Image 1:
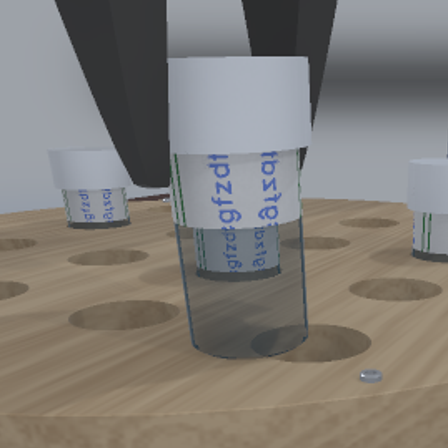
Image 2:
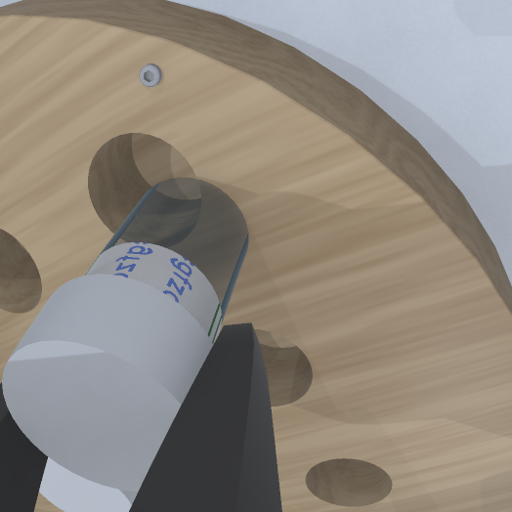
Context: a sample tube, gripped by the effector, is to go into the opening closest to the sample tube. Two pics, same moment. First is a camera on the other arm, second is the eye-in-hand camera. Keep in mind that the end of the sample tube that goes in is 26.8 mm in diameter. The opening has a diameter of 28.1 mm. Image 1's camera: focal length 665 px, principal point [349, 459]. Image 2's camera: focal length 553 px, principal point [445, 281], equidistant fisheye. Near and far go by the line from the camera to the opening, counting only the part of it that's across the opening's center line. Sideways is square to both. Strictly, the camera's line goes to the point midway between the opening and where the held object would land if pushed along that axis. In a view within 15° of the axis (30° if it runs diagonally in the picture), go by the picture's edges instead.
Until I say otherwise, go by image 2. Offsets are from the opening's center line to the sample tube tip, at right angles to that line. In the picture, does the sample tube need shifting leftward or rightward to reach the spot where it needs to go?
It needs shifting leftward.
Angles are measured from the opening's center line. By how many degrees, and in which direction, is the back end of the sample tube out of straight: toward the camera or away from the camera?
2°, toward the camera
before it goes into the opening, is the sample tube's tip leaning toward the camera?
no
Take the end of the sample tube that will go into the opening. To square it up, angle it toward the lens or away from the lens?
Toward the lens
